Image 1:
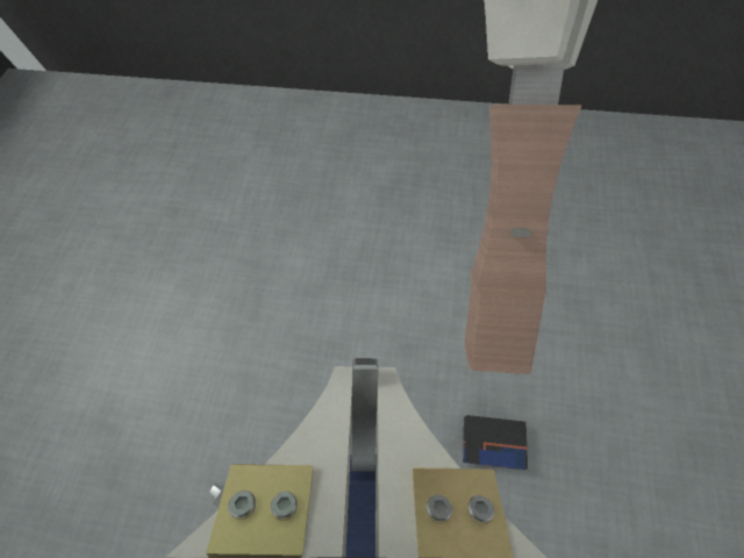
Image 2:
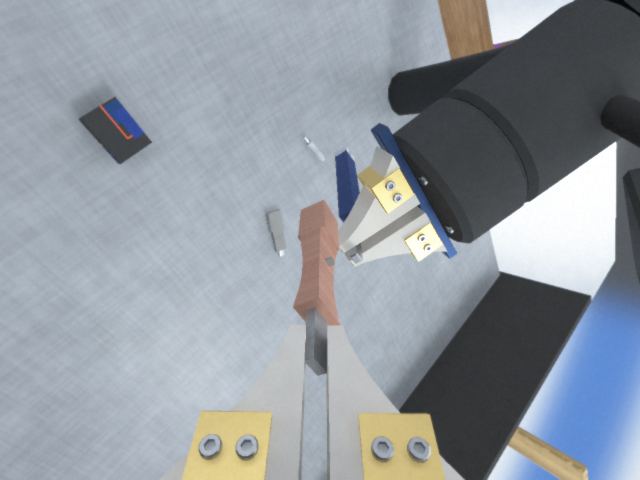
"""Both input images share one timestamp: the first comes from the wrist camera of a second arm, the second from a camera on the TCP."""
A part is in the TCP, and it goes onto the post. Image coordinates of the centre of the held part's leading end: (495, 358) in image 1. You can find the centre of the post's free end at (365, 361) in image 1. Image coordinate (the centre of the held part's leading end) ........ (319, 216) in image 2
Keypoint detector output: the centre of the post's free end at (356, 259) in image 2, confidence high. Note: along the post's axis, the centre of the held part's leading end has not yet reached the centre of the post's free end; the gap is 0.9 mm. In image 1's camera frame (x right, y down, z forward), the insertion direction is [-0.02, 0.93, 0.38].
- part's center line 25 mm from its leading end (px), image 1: (508, 267)
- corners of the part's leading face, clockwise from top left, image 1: (463, 344), (519, 347), (531, 375), (469, 371)
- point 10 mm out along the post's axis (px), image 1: (365, 327)
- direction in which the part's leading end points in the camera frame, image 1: [-0.02, 0.93, 0.37]
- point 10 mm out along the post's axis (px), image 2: (357, 272)
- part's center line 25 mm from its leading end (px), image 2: (318, 250)
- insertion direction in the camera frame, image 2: [0.01, -0.61, 0.79]
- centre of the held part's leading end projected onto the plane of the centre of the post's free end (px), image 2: (319, 215)
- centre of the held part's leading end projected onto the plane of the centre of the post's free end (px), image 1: (495, 361)
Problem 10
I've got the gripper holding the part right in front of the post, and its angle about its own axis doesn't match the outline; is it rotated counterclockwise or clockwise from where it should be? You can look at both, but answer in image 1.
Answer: It's rotated 7° clockwise from where it should be.
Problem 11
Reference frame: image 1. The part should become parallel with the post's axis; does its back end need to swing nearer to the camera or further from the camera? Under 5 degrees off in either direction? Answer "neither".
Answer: neither
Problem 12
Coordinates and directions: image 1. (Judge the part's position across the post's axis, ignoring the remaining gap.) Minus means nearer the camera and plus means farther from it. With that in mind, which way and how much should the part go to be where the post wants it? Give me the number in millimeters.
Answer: -7.0 mm
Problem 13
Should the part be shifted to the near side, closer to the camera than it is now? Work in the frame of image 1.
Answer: Yes
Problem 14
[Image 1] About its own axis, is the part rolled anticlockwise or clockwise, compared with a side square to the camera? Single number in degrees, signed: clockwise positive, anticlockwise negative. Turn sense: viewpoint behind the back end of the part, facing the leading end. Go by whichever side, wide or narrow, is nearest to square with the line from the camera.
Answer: -14
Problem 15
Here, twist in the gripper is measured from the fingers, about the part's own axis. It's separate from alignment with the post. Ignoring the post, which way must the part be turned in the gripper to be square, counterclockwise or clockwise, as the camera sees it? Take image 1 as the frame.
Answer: It must be turned clockwise in the gripper.
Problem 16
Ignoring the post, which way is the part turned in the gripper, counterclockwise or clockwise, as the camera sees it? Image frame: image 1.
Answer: It's turned counterclockwise in the gripper.
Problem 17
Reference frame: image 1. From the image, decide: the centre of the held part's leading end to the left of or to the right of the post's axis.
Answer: right
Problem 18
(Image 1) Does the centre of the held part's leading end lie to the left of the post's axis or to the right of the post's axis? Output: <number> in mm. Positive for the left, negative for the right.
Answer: -32.8
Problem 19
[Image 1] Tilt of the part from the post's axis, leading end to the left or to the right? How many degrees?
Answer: 0 degrees
